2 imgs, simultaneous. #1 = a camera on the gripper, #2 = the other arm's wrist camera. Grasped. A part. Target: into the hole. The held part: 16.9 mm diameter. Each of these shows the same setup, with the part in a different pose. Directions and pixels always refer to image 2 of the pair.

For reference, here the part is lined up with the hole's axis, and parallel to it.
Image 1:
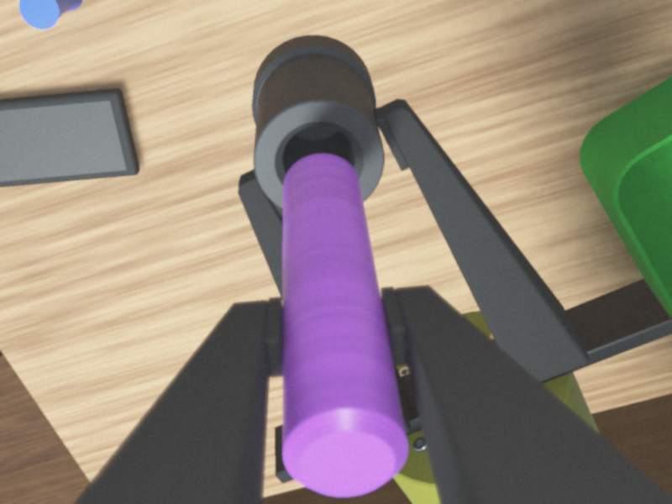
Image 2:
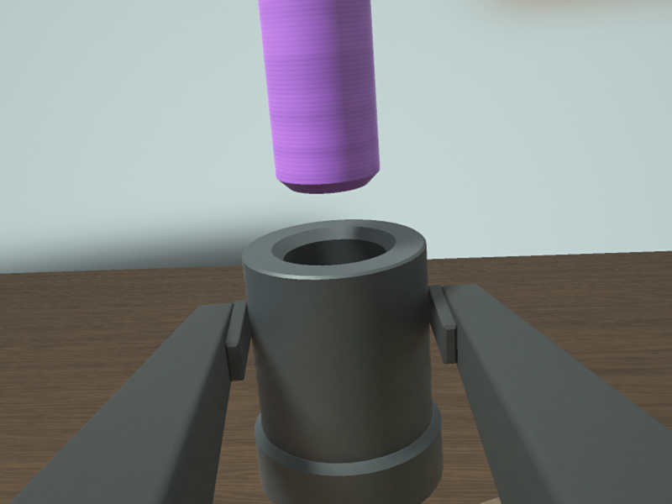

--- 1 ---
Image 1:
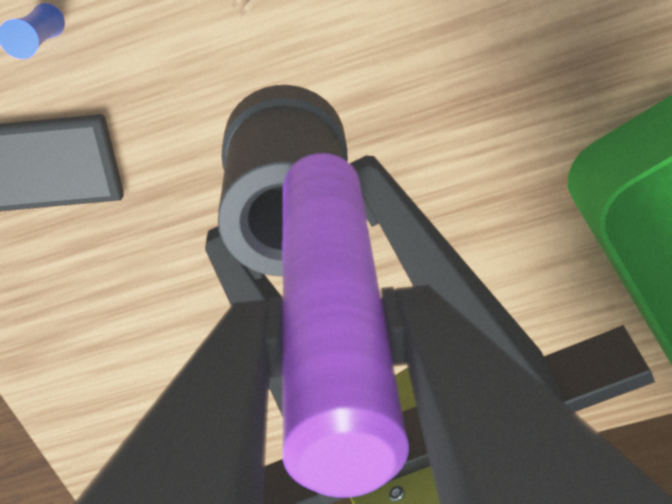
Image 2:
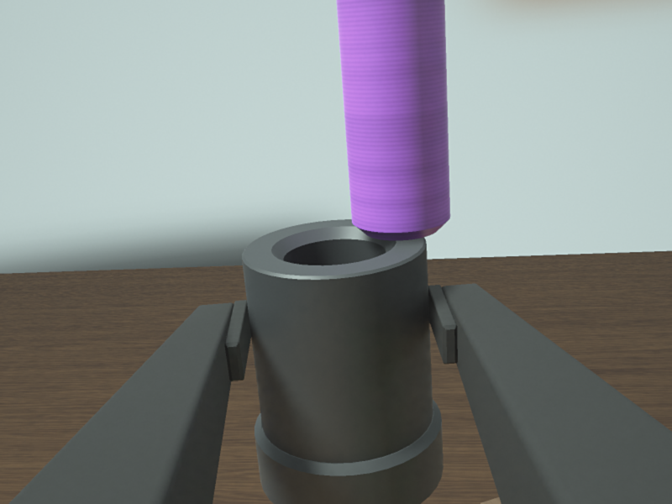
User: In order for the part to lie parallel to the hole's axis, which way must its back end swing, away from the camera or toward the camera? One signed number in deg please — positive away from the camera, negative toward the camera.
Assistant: 0
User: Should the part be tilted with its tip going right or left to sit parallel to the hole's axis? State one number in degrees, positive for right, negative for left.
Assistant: 0
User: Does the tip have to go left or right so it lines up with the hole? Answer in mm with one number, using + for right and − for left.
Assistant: -11.6
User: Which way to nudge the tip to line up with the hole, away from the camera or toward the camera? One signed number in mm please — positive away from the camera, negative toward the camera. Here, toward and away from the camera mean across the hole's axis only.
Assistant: -5.7

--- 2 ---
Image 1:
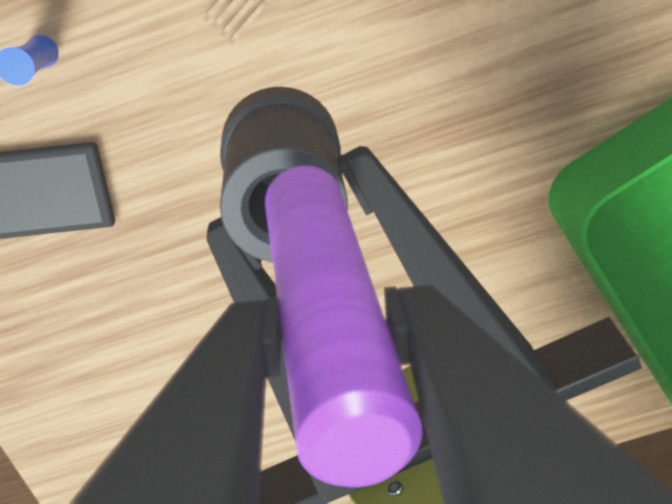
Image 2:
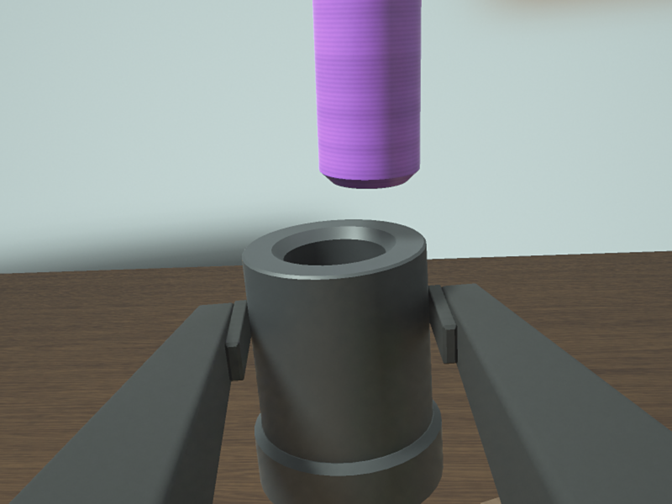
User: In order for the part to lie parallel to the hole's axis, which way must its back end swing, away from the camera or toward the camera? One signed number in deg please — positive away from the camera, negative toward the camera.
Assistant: 1
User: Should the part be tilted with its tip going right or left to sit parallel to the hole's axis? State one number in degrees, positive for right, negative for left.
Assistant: 3
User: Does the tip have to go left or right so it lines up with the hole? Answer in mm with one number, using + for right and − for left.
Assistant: -6.8
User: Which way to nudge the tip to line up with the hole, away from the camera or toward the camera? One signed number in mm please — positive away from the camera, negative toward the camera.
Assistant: -4.9

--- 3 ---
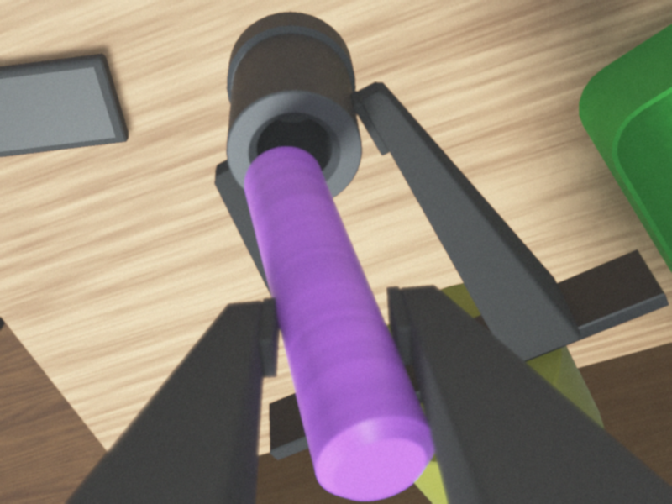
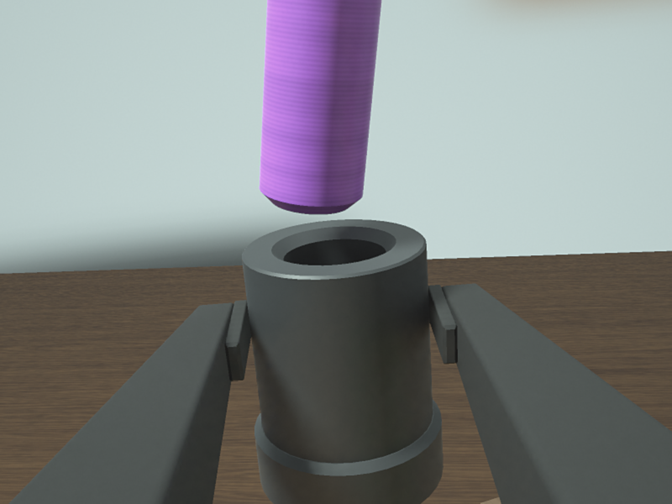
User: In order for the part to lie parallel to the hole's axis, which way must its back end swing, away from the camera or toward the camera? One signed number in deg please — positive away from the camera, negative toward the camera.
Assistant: 3
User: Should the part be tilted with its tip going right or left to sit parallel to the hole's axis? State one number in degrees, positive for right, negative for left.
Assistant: 9
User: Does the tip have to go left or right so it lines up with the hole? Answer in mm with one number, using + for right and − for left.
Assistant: 3.2
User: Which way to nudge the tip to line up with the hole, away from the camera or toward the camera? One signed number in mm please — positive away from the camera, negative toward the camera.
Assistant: -0.4

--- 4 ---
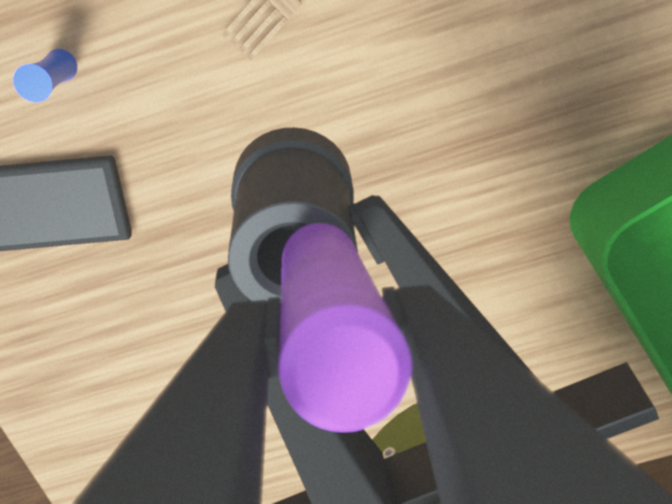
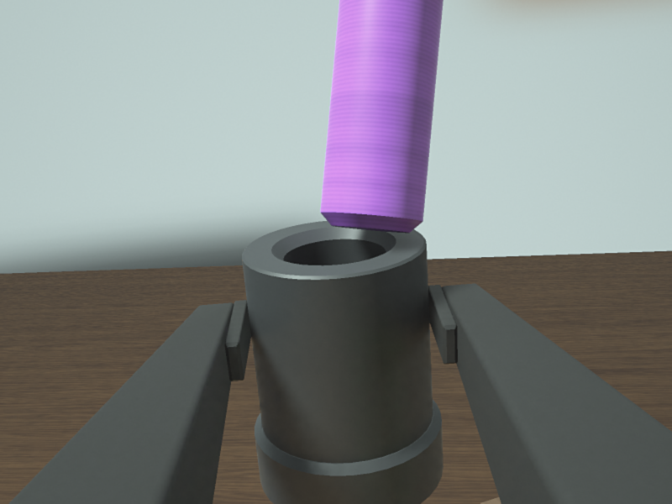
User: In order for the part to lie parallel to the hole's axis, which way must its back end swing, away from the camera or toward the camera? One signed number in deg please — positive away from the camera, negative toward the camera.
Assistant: -18
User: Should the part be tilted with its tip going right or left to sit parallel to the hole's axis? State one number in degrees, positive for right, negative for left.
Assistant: 9
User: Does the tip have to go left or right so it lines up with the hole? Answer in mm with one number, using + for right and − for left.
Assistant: -6.2
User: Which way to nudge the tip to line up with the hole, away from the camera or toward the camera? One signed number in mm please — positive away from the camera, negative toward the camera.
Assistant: 0.7
